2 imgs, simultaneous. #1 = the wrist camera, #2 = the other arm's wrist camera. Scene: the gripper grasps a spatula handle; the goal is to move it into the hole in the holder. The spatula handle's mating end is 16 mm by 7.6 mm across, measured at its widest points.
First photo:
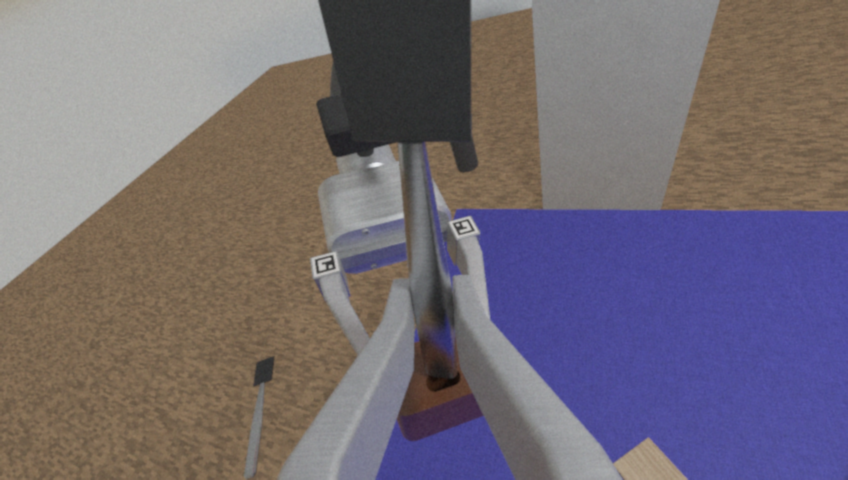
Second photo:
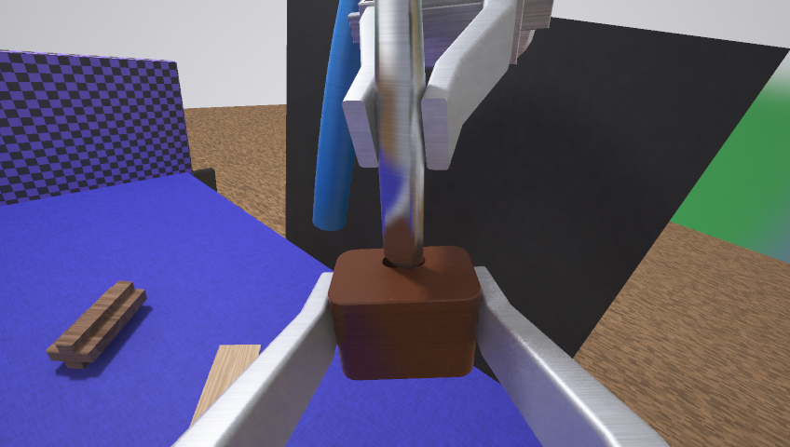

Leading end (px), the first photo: (441, 373)
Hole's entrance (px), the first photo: (443, 379)
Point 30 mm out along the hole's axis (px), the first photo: (441, 349)
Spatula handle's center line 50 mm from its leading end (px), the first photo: (433, 311)
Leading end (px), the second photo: (403, 264)
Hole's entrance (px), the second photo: (403, 260)
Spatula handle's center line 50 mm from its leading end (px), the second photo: (400, 136)
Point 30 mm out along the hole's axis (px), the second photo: (400, 190)
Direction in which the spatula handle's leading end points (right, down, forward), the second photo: [0.03, 0.85, 0.52]
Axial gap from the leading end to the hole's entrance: 0 mm
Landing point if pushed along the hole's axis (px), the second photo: (403, 265)
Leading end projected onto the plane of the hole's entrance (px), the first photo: (441, 373)
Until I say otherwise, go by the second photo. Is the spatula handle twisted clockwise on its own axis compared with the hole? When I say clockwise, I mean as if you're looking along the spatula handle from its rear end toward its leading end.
Yes
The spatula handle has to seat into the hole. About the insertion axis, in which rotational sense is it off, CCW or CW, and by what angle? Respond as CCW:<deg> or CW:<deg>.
CW:29
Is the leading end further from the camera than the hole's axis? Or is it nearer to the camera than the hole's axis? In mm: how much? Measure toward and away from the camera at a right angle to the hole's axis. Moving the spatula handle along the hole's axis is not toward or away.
Nearer, 3 mm
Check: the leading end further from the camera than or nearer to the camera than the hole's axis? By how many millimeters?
Nearer, 3 mm
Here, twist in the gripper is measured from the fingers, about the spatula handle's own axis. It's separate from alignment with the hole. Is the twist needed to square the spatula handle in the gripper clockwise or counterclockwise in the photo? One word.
counterclockwise
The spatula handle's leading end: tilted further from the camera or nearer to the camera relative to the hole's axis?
Further
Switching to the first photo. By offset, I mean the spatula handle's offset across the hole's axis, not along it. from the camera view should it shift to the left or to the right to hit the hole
to the right
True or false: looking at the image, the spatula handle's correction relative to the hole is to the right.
True
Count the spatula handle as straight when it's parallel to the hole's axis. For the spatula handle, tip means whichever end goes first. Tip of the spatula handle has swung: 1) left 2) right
2
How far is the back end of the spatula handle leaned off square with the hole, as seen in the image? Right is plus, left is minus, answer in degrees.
-2°
